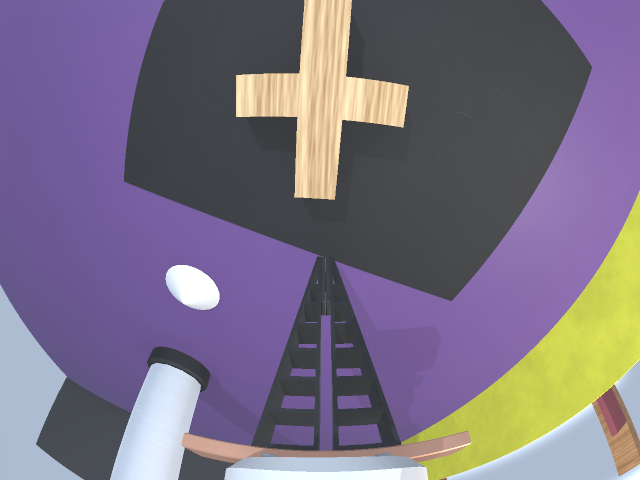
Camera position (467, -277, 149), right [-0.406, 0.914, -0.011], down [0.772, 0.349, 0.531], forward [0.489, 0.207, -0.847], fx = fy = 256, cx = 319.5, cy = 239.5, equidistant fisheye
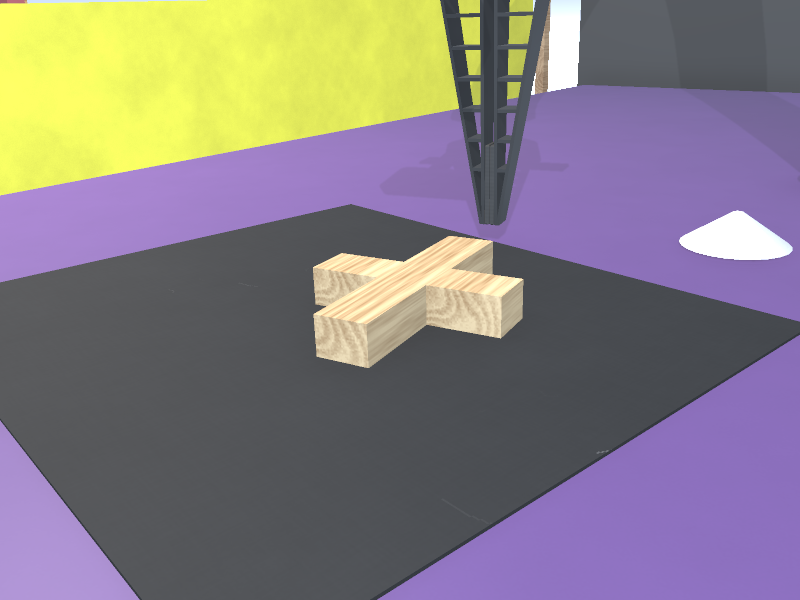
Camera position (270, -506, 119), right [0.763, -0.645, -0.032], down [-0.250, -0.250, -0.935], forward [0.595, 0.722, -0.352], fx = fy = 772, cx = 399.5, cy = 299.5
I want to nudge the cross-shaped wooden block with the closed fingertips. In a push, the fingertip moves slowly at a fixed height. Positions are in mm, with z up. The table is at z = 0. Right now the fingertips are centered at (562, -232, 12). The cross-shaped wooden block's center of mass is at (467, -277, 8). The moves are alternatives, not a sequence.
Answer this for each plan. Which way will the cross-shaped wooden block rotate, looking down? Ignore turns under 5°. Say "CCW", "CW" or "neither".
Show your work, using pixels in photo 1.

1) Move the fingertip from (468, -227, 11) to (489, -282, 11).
Center of mass: (321, 96)
Path: (404, 139) to (296, 129)
Looking along the push, its line passes 18 mm left of the center of mass.
Pushing on the left turns it clockwise.
Answer: CW

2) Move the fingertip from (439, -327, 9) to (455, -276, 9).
Center of mass: (321, 96)
Path: (256, 19) to (333, 76)
Looking along the push, its line passes 12 mm left of the center of mass.
Pushing on the left turns it clockwise.
Answer: CW

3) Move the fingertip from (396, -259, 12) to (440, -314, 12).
Center of mass: (321, 96)
Path: (410, 3) to (277, 25)
Looking along the push, its line passes 44 mm right of the center of mass.
Pushing on the right turns it counterclockwise.
Answer: CCW

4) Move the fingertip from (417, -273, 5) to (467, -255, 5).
Center of mass: (321, 96)
Path: (367, 23) to (359, 114)
Looking along the push, its line passes 21 mm left of the center of mass.
Pushing on the left turns it clockwise.
Answer: CW

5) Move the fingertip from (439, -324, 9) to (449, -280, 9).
Center of mass: (321, 96)
Path: (261, 21) to (331, 65)
Looking along the push, its line passes 17 mm left of the center of mass.
Pushing on the left turns it clockwise.
Answer: CW
